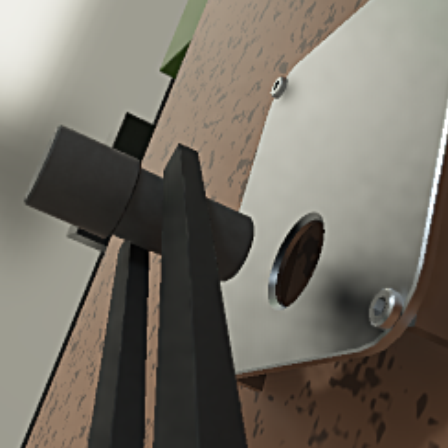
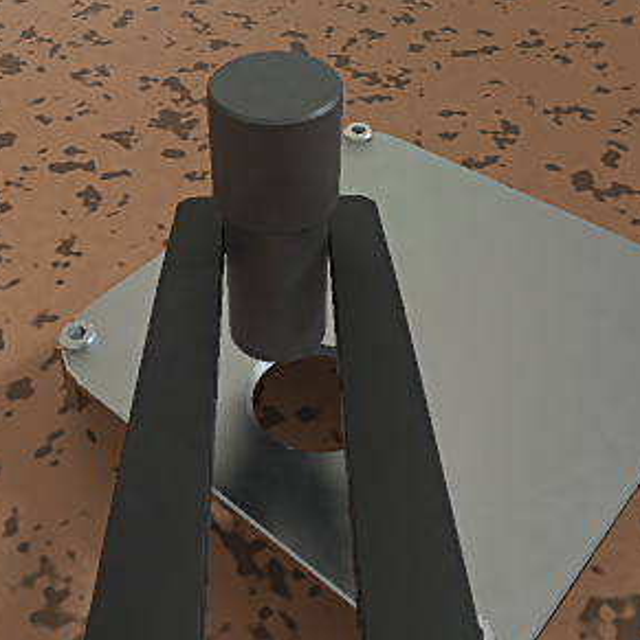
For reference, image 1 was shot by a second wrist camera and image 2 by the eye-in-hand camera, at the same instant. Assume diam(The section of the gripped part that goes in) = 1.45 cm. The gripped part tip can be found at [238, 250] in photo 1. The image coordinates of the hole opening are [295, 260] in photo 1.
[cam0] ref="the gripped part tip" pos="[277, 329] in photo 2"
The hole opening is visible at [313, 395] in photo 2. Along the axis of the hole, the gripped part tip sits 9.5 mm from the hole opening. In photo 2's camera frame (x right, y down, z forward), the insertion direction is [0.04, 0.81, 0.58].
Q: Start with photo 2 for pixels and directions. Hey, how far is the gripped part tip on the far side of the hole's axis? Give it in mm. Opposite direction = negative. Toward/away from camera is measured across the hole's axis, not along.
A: 4.4

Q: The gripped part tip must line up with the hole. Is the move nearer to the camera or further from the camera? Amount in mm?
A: nearer, 4.4 mm

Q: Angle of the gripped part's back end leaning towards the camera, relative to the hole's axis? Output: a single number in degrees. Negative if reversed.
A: 0
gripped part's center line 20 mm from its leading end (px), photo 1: [151, 212]
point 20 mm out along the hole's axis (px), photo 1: [206, 221]
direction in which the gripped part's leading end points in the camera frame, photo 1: [0.89, 0.40, 0.21]
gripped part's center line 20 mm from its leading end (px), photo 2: [276, 229]
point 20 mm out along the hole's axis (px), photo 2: [315, 301]
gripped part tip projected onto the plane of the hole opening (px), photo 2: [278, 372]
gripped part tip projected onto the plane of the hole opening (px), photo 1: [278, 268]

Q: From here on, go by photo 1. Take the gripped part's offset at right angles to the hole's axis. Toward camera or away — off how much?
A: 6.4 mm away from the camera.

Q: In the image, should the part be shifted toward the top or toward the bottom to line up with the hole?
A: Toward the top

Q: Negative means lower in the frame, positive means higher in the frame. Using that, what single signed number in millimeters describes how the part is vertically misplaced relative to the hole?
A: -2.7 mm
